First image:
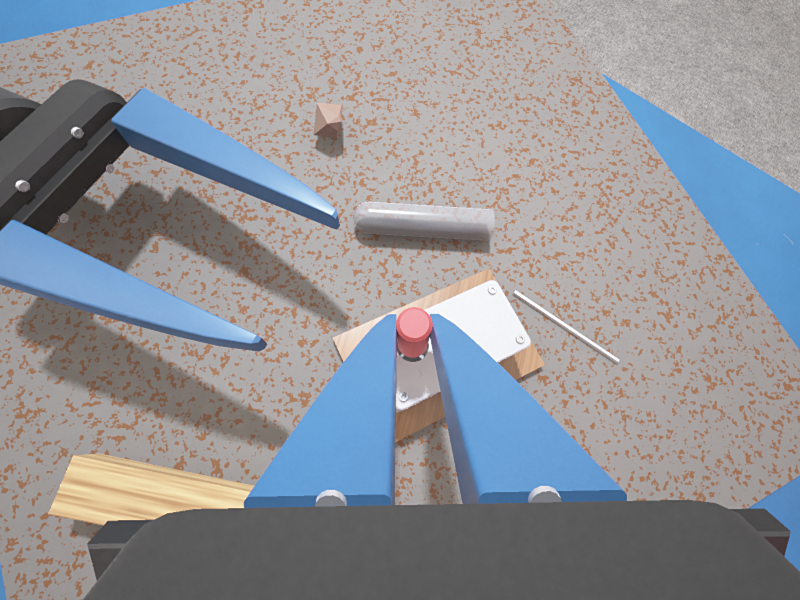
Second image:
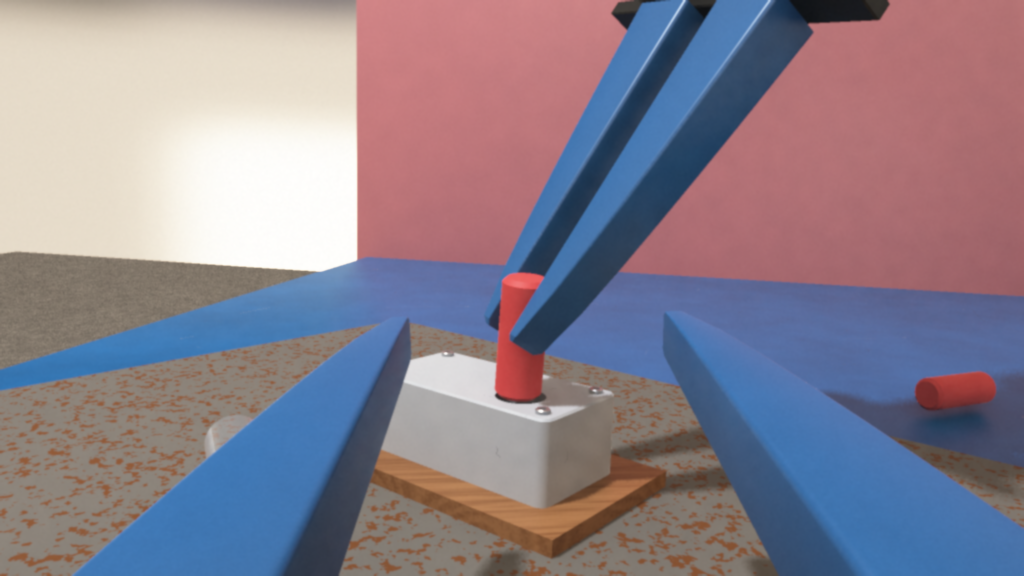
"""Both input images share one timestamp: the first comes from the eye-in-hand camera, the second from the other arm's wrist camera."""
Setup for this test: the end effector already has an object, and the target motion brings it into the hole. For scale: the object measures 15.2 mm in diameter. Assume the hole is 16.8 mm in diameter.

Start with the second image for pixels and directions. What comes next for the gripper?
Swing the object's upper end 2° left and 5° farther from the camera, pivoting on its tip. Shift the object 0.0009 m right. Then slide it straight in.
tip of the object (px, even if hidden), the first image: [412, 343]
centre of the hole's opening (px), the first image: [412, 345]
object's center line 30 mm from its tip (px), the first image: [413, 328]
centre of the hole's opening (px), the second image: [520, 396]
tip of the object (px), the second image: [517, 394]
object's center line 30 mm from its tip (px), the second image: [524, 305]
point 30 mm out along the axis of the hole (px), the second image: [523, 305]
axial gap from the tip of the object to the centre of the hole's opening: 0.0007 m
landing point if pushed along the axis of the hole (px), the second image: [517, 396]
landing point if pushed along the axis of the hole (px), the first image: [412, 343]

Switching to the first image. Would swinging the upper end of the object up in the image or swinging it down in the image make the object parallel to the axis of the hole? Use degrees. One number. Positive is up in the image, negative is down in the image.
0
